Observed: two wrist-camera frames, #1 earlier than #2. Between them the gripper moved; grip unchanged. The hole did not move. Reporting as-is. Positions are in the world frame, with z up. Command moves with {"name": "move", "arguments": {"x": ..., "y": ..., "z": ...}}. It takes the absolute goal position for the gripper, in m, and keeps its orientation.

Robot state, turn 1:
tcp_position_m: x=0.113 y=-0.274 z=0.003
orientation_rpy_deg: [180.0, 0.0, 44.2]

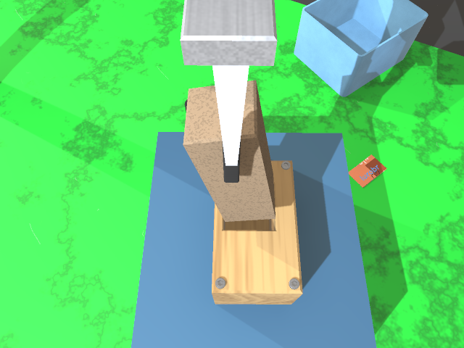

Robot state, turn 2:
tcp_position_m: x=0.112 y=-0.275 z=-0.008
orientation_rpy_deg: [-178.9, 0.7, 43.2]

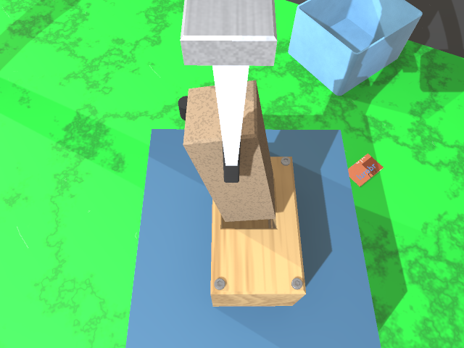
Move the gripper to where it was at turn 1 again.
{"name": "move", "arguments": {"x": 0.113, "y": -0.274, "z": 0.003}}
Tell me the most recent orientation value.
[-178.9, 0.7, 43.2]
